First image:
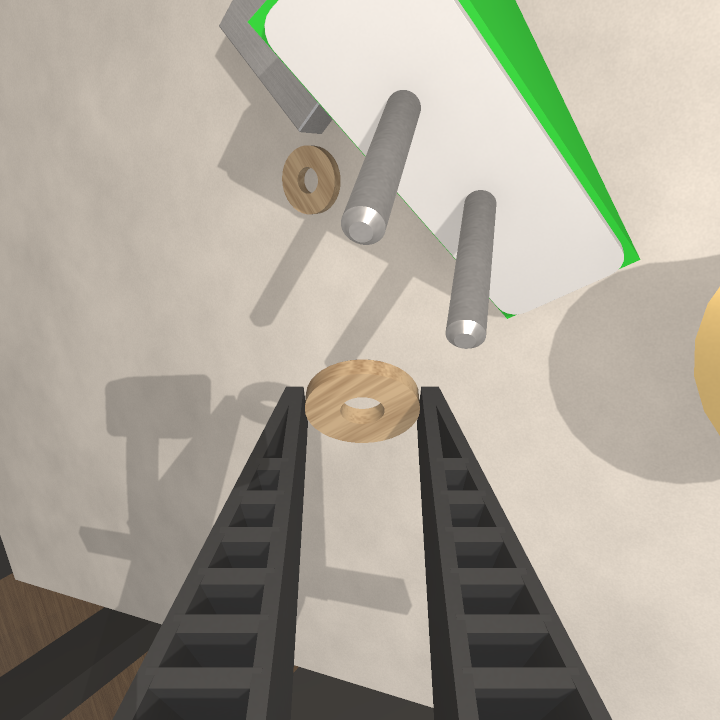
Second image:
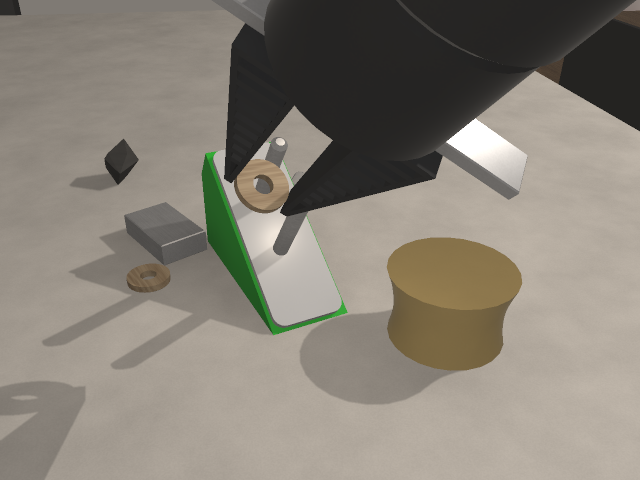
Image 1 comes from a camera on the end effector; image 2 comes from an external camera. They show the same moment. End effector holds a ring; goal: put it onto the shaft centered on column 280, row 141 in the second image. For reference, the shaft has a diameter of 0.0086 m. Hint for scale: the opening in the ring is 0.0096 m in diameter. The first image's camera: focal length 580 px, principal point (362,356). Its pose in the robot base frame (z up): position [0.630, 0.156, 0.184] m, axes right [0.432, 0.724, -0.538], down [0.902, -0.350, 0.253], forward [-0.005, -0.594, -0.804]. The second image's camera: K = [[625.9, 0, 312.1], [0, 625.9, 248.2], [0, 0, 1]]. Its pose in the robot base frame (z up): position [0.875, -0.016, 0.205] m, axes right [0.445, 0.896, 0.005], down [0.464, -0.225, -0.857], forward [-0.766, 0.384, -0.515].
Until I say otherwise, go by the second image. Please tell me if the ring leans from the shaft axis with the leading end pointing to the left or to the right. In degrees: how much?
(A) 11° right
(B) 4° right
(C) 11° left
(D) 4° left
C
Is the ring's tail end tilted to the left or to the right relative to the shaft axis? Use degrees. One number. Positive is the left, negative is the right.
-11
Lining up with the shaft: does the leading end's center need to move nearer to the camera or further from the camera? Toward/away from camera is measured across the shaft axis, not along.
Further
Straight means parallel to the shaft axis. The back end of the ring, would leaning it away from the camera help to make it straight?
Yes
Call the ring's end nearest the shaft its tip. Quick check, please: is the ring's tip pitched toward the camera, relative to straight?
No
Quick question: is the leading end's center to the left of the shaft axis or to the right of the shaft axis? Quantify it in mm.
Left, 1.5 mm
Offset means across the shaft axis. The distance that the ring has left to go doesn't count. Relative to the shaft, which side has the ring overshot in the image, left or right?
Left
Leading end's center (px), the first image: (362,395)
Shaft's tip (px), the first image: (361,232)
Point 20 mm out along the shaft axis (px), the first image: (336,303)
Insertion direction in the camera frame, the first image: [0.20, -0.72, 0.66]
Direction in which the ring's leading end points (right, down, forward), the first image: [0.00, -0.74, 0.67]
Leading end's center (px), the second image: (260,188)
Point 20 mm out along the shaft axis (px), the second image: (289,116)
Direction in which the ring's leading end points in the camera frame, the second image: [-0.43, 0.34, 0.84]
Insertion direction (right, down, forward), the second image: [-0.26, 0.44, 0.86]
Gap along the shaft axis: 9.7 mm
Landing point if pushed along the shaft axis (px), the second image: (256,199)
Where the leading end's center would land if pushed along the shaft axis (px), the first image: (370,363)
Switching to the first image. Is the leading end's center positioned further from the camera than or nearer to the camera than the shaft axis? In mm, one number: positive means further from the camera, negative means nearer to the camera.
34.9
